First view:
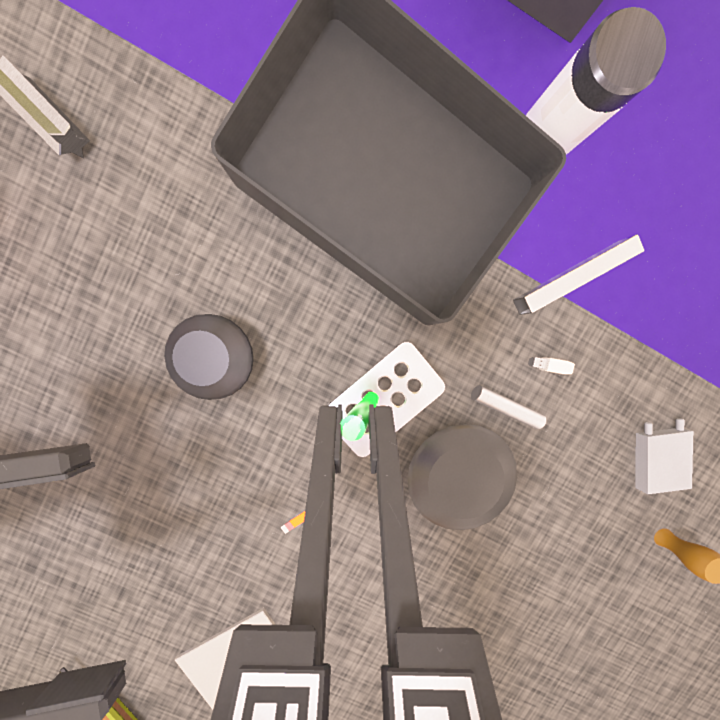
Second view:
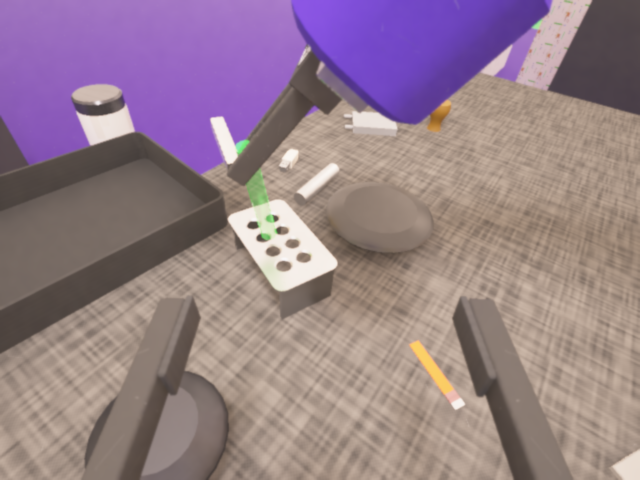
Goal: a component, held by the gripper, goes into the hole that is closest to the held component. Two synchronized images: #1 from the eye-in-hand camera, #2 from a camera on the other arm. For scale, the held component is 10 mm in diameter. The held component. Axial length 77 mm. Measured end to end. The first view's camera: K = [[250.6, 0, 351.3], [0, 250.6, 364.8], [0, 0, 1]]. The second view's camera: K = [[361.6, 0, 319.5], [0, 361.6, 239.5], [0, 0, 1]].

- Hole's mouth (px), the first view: [368, 397]
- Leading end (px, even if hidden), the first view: [371, 398]
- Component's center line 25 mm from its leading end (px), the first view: [367, 405]
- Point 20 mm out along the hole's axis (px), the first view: [371, 404]
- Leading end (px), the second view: [269, 234]
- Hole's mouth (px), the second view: [273, 250]
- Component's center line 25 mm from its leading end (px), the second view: [262, 211]
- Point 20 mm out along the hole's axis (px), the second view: [272, 229]
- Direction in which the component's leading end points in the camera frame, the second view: [0.05, 0.56, 0.82]
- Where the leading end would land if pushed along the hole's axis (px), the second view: [270, 249]
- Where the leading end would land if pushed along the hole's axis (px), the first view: [369, 394]
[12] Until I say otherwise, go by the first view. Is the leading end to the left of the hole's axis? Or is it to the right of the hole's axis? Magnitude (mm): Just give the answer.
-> Right, 1 mm
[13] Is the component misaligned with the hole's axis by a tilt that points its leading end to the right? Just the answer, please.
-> Yes
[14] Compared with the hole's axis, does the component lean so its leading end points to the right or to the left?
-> Right
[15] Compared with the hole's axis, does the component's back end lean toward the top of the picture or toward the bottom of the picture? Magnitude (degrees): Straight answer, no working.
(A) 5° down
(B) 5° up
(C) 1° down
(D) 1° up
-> B
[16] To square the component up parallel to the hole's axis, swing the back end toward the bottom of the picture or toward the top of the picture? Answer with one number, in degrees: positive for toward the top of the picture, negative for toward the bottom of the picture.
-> -5
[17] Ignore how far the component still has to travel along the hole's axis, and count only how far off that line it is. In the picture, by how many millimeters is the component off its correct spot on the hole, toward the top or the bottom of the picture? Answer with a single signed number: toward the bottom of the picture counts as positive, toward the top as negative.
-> -2 mm
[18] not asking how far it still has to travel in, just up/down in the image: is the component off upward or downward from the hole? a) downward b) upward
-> b
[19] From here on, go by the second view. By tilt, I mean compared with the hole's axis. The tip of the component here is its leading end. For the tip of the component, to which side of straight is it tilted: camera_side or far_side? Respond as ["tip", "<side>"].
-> ["tip", "far_side"]
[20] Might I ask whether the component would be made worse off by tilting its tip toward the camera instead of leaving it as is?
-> No
